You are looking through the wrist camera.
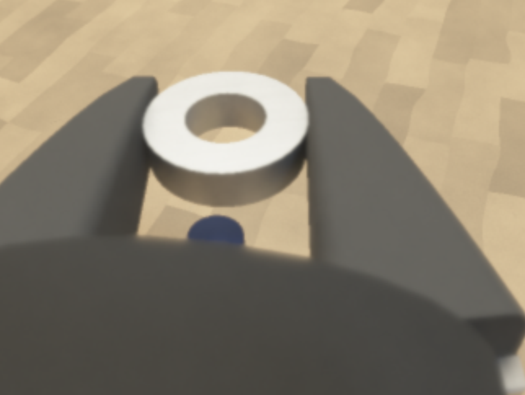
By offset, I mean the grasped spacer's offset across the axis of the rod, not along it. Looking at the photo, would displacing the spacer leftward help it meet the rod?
Yes
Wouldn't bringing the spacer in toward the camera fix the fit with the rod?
Yes
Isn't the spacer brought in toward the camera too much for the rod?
No
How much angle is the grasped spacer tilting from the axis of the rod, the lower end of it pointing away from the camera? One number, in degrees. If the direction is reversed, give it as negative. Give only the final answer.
-1
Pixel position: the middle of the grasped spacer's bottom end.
[227, 151]
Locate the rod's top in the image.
[215, 236]
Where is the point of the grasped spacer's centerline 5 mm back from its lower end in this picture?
[226, 133]
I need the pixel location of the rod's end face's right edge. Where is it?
[244, 232]
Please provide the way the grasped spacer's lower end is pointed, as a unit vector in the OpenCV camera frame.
[0.00, 0.85, 0.53]
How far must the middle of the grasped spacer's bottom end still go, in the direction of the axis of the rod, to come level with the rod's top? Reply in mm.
22.1 mm
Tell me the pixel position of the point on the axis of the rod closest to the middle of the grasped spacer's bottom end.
[204, 166]
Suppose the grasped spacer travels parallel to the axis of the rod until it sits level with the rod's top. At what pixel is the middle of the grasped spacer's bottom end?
[235, 222]
